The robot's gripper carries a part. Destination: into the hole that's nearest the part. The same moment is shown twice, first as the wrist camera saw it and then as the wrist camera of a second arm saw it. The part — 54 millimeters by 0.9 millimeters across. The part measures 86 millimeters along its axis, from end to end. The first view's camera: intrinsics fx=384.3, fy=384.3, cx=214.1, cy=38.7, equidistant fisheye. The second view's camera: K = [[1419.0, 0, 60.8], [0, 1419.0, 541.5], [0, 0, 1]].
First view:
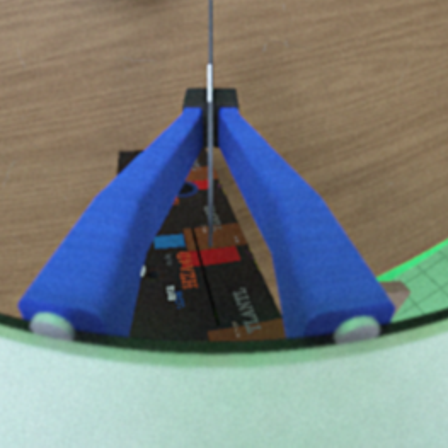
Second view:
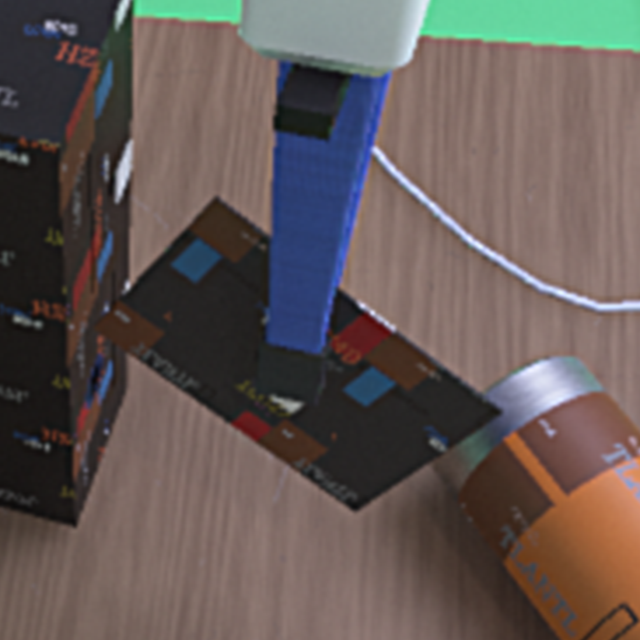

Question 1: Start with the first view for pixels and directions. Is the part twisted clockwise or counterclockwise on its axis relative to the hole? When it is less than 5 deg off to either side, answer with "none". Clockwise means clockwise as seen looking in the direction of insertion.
clockwise

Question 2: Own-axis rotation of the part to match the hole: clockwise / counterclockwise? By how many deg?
counterclockwise, 11 deg

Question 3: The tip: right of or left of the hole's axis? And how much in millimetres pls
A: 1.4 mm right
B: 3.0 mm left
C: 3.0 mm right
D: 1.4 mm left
C

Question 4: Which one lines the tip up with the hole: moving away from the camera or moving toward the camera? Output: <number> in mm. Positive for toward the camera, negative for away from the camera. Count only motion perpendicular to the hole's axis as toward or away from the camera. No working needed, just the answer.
2.1

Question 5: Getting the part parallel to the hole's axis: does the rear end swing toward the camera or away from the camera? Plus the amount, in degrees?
toward, 29 deg

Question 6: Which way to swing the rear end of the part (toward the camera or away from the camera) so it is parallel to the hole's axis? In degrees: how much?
toward, 29 deg

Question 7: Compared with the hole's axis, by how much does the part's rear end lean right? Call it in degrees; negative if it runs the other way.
1
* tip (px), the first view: x=211, y=233
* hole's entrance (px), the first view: x=203, y=270
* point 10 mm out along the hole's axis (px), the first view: x=202, y=249
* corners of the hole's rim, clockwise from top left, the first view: x=191, y=229, x=194, y=229, x=220, y=322, x=216, y=323
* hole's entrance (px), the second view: x=91, y=235
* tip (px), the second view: x=150, y=265
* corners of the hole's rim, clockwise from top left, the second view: x=90, y=155, x=93, y=301, x=92, y=305, x=89, y=159
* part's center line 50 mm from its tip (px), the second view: x=314, y=384
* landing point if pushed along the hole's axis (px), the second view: x=87, y=250
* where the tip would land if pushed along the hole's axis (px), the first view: x=211, y=266

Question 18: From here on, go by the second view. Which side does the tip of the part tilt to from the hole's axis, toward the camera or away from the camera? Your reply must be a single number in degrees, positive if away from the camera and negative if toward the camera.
-20
